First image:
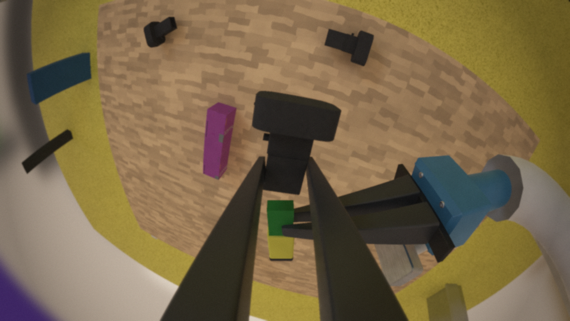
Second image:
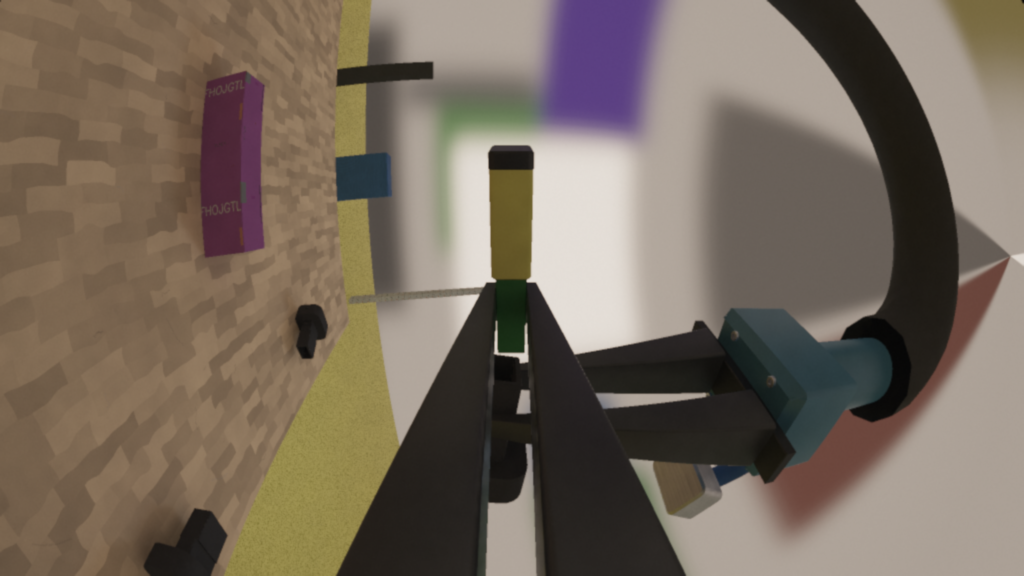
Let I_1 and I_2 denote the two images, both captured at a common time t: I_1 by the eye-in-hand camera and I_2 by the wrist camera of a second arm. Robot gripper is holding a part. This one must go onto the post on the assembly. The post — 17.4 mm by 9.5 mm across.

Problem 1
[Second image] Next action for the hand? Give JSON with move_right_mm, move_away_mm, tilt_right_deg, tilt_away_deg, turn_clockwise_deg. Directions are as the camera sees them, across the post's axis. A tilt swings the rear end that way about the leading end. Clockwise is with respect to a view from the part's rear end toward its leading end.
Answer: {"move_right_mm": 3.3, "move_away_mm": 0.7, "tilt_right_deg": 9, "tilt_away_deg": 10, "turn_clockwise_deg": -1}
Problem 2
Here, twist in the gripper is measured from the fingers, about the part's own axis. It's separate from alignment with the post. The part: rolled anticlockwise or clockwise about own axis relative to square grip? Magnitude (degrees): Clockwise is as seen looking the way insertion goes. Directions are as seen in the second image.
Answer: 1 deg anticlockwise
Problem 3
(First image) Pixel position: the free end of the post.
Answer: [280, 205]
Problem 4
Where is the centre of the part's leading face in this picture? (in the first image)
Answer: [281, 186]
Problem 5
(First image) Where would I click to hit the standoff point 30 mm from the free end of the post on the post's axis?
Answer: [279, 167]
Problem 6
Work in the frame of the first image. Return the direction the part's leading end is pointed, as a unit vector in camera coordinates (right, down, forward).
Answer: [-0.17, 0.89, 0.43]
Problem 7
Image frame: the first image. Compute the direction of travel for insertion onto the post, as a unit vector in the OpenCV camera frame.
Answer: [0.00, 0.82, 0.57]
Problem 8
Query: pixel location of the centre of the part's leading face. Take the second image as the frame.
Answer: [502, 368]
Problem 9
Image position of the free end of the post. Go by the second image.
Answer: [511, 338]
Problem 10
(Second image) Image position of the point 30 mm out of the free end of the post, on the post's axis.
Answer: [511, 398]
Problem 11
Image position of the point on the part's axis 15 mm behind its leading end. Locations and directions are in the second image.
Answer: [496, 400]
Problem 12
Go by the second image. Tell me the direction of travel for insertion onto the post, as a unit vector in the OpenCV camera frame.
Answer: [0.00, -0.88, -0.47]
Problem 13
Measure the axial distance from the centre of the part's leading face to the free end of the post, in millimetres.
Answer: 13.3
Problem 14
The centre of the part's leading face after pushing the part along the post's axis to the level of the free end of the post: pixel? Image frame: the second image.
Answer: [501, 339]
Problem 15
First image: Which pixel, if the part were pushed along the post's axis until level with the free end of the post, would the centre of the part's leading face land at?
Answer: [281, 201]
